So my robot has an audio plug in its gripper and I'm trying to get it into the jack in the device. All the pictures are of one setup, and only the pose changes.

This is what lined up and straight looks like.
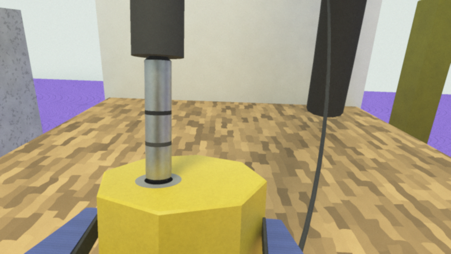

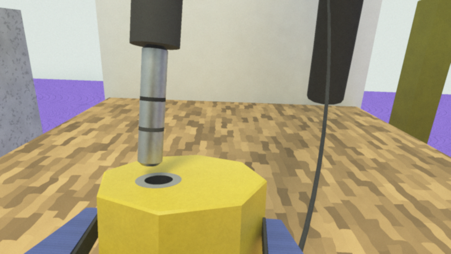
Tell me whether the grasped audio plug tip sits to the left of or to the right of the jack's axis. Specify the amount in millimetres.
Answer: 2.2 mm left

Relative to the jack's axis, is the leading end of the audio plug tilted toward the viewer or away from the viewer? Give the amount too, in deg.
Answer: 0°

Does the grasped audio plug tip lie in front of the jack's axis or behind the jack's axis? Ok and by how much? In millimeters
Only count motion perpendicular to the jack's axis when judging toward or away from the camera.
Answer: 3.7 mm behind

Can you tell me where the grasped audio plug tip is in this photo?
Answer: (149, 164)

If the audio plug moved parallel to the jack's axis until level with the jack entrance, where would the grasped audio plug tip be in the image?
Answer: (150, 175)

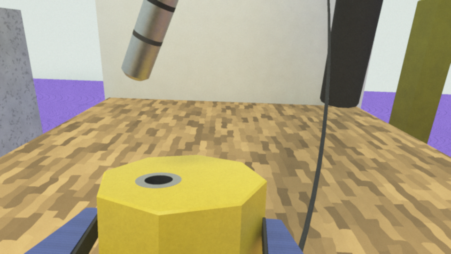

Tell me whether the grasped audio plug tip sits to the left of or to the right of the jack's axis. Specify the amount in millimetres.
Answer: 5.3 mm left

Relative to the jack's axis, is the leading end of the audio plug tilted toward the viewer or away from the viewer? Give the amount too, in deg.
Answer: 23° away

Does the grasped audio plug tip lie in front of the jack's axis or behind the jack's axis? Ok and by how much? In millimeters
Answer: 1.4 mm in front

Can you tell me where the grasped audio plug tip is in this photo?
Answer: (134, 76)

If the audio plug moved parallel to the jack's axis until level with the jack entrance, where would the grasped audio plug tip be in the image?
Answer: (136, 183)

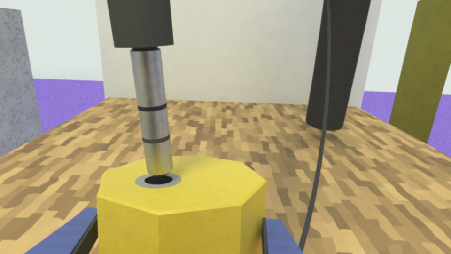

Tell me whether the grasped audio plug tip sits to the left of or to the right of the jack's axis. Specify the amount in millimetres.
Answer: 0.5 mm right

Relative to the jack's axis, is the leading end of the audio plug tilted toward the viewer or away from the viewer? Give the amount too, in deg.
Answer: 10° away

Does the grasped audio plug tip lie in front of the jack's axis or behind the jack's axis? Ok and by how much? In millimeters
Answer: 1.1 mm in front

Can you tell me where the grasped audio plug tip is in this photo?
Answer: (160, 172)

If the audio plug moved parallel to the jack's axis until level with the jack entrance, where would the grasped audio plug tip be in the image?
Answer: (160, 181)

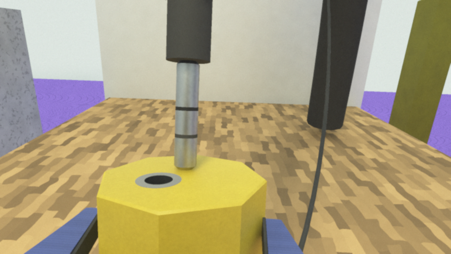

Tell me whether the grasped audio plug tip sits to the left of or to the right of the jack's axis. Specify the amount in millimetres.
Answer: 6.9 mm right

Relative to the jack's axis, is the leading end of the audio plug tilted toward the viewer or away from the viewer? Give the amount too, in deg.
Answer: 3° toward

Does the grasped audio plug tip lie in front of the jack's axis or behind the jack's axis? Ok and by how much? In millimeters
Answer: 8.3 mm behind

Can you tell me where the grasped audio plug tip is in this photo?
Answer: (185, 168)

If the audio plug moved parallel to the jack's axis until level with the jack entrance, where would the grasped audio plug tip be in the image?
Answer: (185, 169)

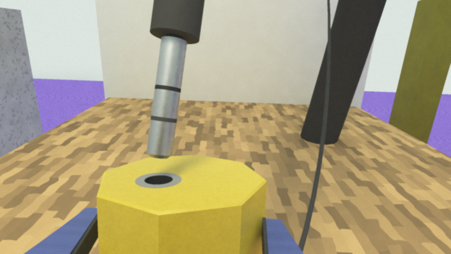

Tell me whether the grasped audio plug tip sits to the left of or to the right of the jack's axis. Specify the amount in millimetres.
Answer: 0.1 mm right

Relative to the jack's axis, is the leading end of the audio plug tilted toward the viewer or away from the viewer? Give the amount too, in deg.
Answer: 6° toward

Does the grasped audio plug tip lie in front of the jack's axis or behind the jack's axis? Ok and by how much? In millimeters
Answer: 0.1 mm behind

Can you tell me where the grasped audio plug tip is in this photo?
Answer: (159, 157)

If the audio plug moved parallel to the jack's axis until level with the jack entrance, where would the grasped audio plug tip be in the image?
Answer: (159, 179)

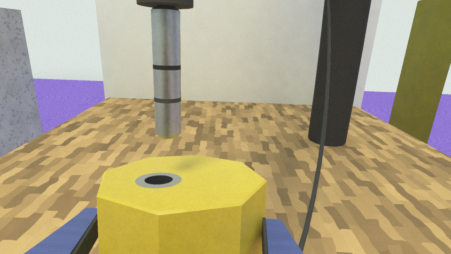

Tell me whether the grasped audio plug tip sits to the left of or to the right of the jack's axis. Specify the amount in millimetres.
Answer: 2.4 mm right

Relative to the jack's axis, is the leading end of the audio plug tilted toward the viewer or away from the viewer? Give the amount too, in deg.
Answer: 8° away

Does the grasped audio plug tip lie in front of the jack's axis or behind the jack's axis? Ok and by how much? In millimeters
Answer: 0.8 mm behind

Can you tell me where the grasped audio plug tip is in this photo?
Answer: (168, 135)

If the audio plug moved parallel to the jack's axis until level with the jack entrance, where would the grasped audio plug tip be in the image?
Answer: (168, 178)

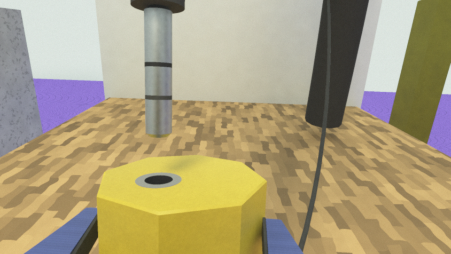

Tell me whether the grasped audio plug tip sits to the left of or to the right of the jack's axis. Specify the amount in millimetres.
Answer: 0.1 mm right

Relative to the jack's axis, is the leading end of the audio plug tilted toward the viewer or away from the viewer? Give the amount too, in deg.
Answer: 0°

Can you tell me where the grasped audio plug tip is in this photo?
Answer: (158, 136)

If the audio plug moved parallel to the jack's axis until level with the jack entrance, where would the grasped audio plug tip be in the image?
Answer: (159, 179)
